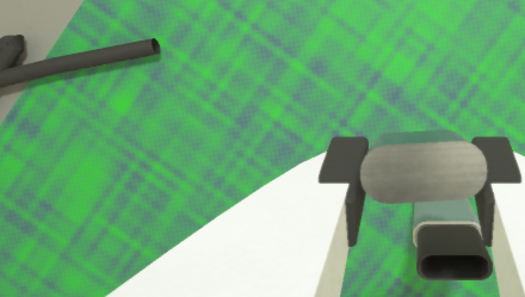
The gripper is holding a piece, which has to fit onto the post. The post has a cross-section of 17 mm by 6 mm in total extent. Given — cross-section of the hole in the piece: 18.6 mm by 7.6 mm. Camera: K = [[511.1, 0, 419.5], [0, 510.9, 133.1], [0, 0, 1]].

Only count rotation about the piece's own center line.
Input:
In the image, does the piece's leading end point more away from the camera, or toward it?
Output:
away
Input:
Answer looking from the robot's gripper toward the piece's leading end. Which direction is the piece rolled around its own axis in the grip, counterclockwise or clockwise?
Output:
counterclockwise
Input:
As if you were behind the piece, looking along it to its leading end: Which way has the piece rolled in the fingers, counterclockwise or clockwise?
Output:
counterclockwise
